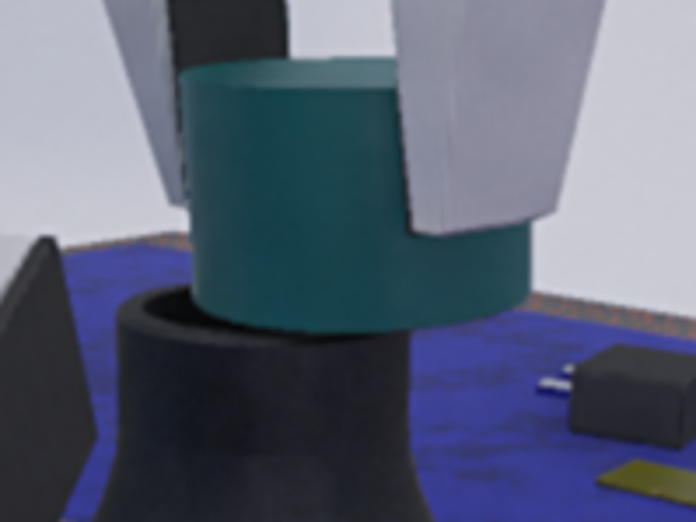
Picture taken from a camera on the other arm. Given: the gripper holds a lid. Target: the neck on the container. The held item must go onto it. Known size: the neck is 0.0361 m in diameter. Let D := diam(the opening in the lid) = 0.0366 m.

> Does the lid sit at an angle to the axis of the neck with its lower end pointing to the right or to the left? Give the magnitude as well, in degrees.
Right, 3 deg

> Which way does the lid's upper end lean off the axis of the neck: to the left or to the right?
Left
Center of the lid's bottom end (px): x=364, y=291
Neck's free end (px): x=265, y=306
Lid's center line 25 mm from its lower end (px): x=358, y=81
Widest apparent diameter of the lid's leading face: 339 px
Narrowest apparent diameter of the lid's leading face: 76 px
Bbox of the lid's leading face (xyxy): [193, 257, 532, 334]
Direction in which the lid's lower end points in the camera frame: [0.01, 0.94, 0.34]
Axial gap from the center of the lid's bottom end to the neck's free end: 2.0 mm
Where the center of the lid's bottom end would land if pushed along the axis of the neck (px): x=363, y=308
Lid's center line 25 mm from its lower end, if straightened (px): x=368, y=80
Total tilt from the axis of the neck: 3 deg
